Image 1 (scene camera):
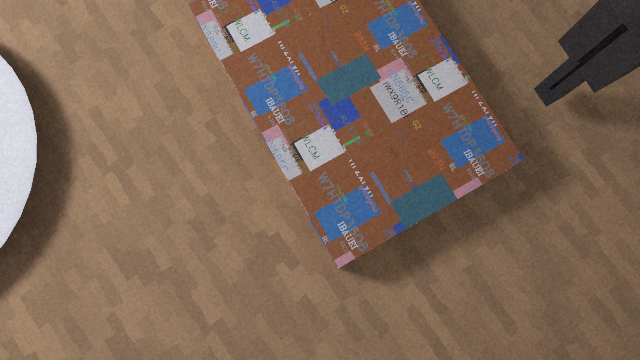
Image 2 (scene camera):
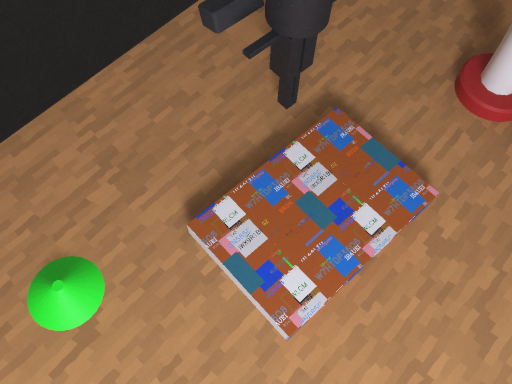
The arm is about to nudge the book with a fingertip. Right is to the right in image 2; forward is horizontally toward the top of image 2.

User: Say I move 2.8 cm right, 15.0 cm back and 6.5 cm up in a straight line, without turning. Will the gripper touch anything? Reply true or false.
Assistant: false
